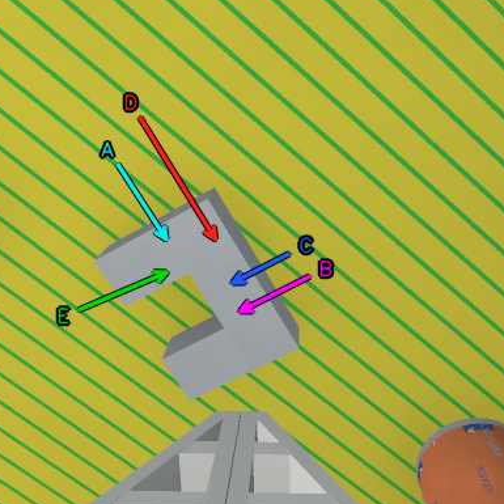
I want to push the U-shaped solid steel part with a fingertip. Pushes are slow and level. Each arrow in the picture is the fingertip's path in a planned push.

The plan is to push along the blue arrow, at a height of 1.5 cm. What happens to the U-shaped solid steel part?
It slides along with almost no turn.

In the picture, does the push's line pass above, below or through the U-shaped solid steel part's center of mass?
Through it

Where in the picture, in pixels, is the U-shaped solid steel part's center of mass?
(208, 292)

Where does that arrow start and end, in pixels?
From (288, 253) to (233, 282)
